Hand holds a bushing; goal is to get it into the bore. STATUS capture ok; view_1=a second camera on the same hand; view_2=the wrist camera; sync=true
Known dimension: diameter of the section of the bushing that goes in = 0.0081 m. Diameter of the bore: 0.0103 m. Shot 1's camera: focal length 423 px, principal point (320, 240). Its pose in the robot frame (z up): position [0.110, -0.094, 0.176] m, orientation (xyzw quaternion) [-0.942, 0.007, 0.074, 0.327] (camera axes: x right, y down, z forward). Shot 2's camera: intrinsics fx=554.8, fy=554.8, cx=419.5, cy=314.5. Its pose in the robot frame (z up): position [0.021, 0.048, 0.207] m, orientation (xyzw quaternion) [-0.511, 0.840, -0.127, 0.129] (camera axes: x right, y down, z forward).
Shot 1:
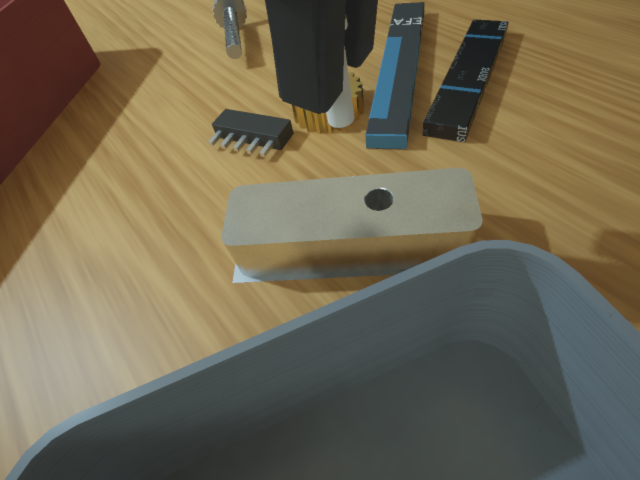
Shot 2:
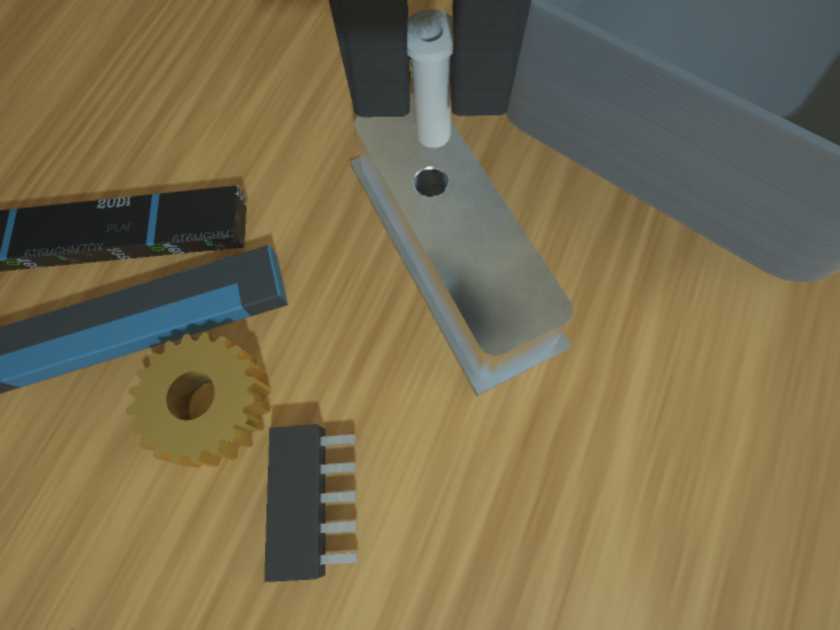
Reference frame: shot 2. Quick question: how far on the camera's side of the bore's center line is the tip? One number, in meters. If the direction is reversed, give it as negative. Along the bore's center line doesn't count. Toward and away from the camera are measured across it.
0.0109

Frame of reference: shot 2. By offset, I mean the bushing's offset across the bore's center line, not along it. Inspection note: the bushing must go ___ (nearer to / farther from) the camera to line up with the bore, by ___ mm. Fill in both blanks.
Farther from, 10.9 mm

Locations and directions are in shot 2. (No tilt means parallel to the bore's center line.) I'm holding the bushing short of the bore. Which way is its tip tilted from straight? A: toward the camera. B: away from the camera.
B

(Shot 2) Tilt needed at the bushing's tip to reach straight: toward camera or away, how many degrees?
Toward, 2.8°

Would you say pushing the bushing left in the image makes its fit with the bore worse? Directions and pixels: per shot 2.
No

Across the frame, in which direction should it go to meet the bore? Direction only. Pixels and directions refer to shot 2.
left

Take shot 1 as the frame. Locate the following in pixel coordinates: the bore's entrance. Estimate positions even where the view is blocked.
(378, 199)

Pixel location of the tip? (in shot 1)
(341, 119)

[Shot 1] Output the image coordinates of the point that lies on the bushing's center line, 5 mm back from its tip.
(338, 105)

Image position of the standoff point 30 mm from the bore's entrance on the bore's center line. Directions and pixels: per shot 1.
(375, 136)

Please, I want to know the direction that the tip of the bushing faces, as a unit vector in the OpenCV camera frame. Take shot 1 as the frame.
[0.18, 0.59, 0.79]

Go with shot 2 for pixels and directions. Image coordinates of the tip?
(433, 133)

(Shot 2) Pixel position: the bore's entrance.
(430, 181)

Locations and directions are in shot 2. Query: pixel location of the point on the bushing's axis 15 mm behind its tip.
(431, 88)

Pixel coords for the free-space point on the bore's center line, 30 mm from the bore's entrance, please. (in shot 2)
(430, 111)

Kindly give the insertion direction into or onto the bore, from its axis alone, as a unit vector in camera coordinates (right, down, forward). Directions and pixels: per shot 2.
[0.02, 0.38, 0.93]

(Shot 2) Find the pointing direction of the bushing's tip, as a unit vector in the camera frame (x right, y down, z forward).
[0.05, 0.33, 0.94]

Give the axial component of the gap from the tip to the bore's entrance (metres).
0.0344

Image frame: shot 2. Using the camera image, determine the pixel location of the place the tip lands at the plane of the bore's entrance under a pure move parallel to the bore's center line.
(433, 212)

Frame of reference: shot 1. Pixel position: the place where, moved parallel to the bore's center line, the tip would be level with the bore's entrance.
(350, 192)
